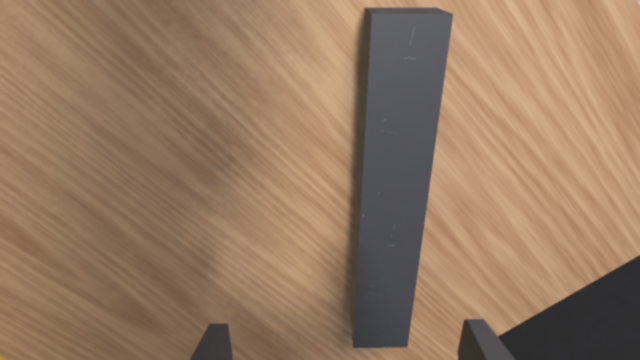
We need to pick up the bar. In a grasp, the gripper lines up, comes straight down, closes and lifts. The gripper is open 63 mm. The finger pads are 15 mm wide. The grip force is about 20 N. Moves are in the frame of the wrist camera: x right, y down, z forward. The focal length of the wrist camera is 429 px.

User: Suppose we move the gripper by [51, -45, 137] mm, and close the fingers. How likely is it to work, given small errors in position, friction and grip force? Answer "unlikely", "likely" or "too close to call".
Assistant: too close to call

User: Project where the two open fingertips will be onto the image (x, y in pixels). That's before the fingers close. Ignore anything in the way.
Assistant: [364, 178] and [470, 176]

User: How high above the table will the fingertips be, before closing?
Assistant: 28 mm

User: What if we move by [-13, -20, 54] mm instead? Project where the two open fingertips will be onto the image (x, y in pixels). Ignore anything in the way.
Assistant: [226, 240] and [384, 237]

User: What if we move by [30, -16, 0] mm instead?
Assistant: [341, 281] and [571, 277]
